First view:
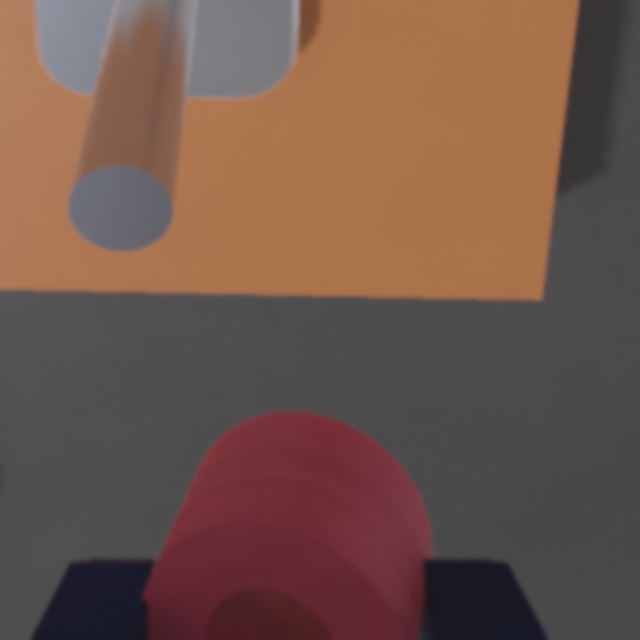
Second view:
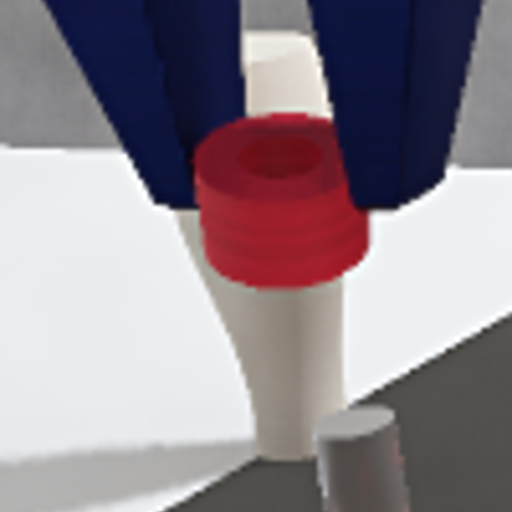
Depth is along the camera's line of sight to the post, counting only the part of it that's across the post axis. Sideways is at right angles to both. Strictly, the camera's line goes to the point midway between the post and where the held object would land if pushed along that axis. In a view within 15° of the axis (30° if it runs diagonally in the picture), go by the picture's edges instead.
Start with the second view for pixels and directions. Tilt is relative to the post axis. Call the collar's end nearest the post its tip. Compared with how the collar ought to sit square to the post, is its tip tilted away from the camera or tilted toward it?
Away from the camera
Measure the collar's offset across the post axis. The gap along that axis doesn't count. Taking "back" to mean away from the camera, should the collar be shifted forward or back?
forward
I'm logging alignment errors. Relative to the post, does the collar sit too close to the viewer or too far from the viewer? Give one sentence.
It sits too far from the viewer.
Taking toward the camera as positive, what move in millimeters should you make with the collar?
26.5 mm
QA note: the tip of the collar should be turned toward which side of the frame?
Right
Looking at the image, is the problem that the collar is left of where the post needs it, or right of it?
It's left of it.
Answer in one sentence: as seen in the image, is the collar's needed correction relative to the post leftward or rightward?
Its needed correction is rightward.
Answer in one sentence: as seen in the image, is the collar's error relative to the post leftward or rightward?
Its error is leftward.
